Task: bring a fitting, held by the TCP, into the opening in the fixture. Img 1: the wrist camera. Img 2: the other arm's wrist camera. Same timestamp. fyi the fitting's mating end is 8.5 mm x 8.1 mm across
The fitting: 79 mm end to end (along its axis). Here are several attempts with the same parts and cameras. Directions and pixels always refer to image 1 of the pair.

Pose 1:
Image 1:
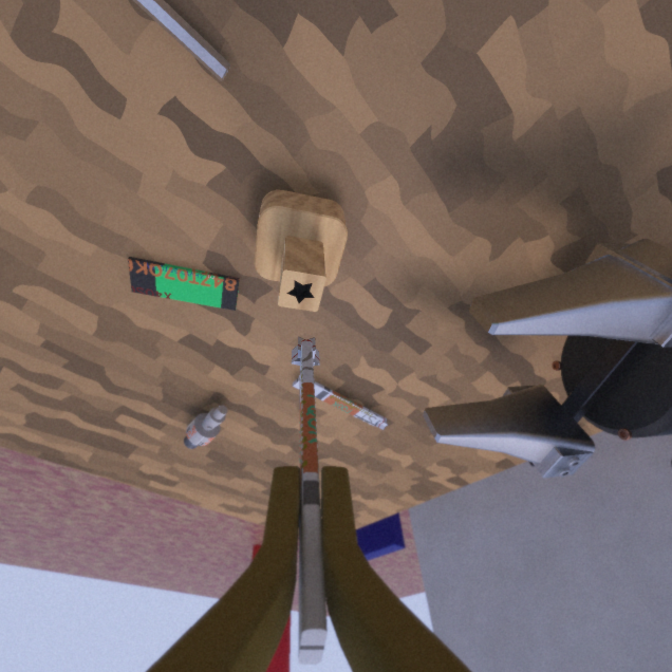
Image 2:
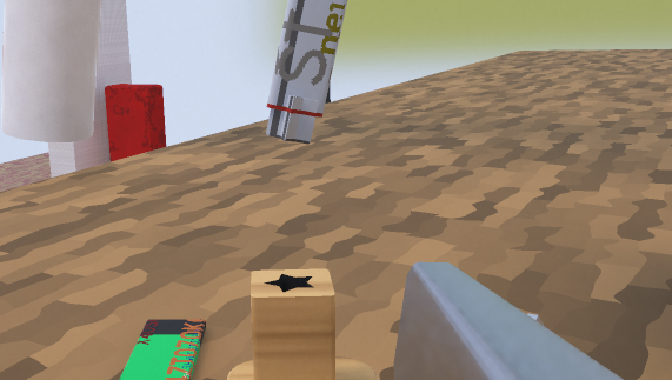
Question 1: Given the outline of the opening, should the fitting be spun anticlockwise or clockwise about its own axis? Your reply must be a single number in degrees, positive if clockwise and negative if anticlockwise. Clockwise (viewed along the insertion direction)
6.5

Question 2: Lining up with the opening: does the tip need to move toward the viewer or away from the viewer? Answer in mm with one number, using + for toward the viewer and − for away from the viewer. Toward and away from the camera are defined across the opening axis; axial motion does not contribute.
0.2
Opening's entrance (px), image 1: (301, 291)
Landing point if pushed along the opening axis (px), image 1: (305, 292)

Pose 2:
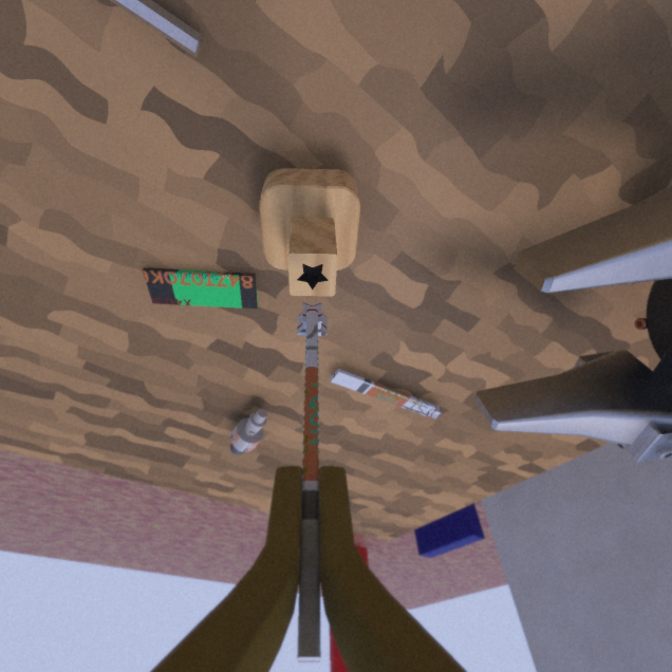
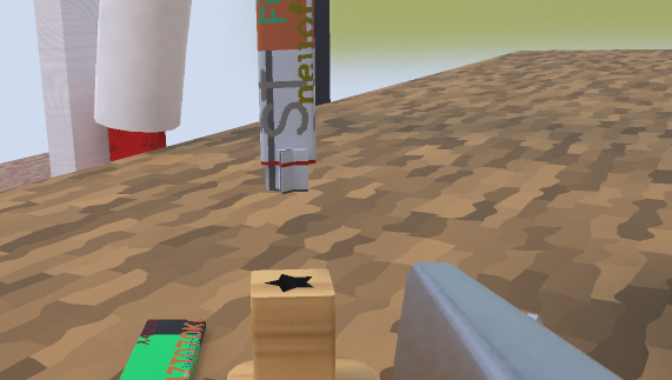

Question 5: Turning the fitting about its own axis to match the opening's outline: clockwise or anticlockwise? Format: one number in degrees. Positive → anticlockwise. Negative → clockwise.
0.0

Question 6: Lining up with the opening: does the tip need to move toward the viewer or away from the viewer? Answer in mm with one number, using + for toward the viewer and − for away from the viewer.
0.0
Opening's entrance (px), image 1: (312, 275)
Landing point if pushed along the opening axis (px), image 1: (312, 275)

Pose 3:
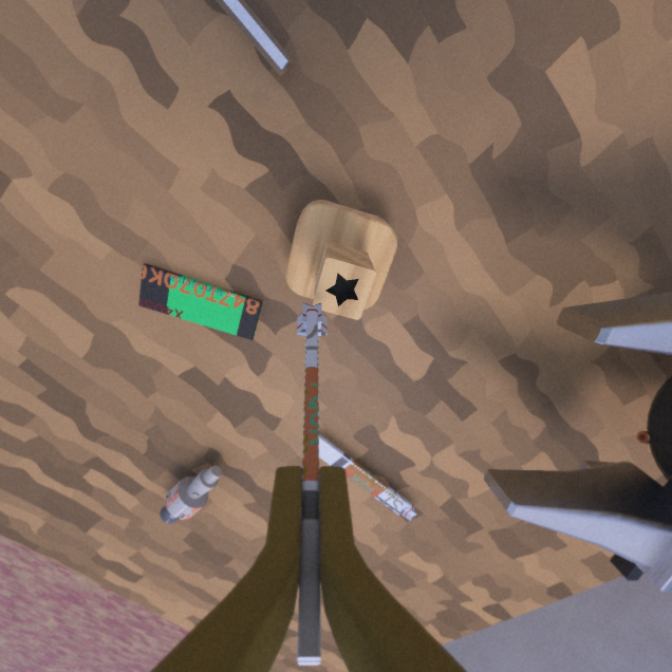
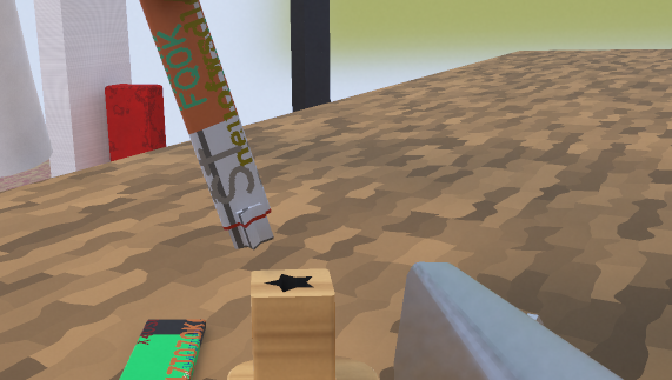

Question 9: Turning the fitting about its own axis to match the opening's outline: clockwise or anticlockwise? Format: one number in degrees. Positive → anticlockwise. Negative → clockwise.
-14.2

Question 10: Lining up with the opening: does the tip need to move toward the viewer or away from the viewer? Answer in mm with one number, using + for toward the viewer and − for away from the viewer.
4.8
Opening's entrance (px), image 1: (343, 290)
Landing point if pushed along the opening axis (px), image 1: (313, 304)

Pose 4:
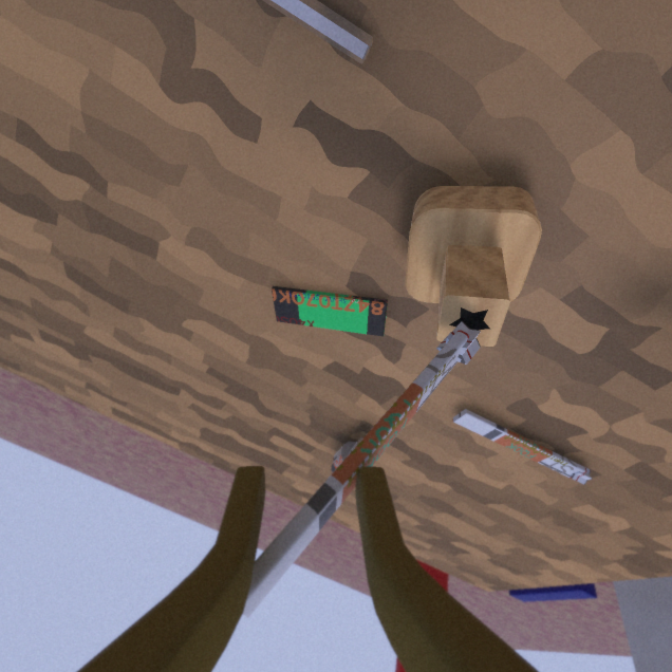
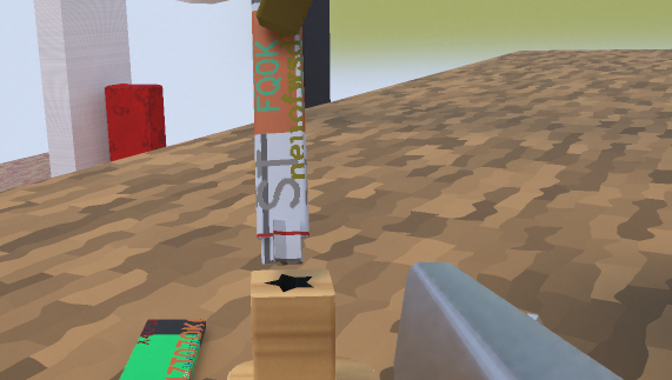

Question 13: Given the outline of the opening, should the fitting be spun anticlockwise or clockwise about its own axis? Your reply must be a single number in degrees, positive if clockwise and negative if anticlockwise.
-6.3

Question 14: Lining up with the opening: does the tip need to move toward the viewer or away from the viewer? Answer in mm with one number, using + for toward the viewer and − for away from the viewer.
1.2
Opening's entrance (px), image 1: (470, 322)
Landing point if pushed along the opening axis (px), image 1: (467, 325)

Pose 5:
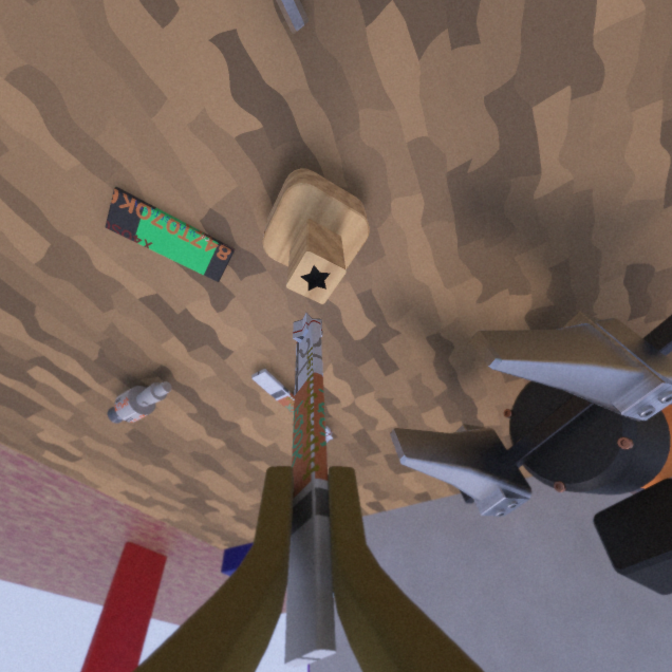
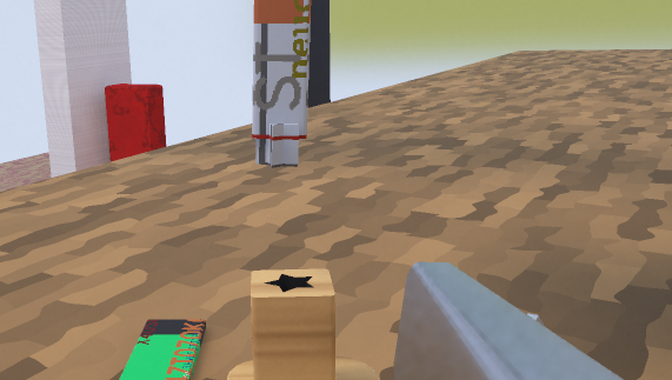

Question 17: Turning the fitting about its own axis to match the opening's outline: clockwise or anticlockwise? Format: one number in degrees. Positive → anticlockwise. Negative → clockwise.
0.3

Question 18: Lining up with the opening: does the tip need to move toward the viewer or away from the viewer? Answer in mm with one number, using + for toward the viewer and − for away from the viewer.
0.8
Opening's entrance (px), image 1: (315, 279)
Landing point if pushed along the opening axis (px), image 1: (308, 281)
